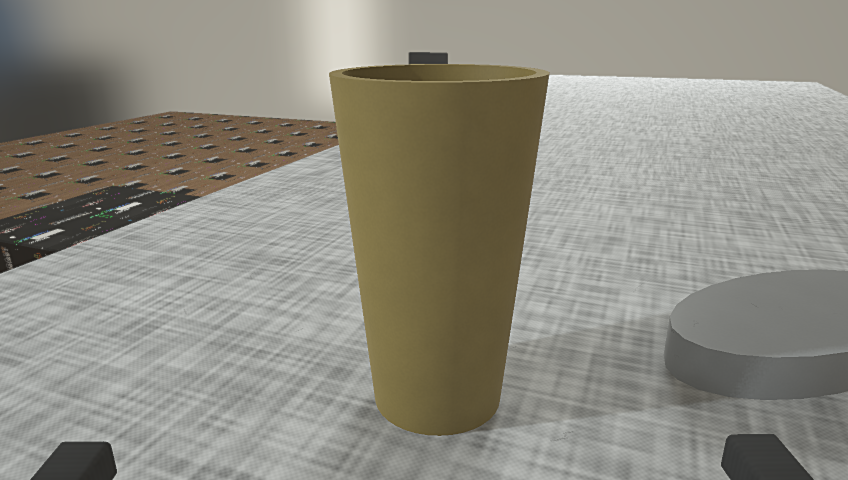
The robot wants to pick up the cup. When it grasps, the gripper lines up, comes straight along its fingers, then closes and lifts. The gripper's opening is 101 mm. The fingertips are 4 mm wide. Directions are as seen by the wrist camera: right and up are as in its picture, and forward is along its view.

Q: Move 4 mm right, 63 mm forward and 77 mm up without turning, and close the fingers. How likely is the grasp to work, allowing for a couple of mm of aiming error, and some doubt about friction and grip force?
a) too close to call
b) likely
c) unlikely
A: b

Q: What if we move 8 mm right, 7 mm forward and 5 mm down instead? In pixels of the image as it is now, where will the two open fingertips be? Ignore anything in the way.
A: [178, 472] and [744, 466]

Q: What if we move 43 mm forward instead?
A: [208, 391] and [632, 386]

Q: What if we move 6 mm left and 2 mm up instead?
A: [80, 442] and [686, 435]
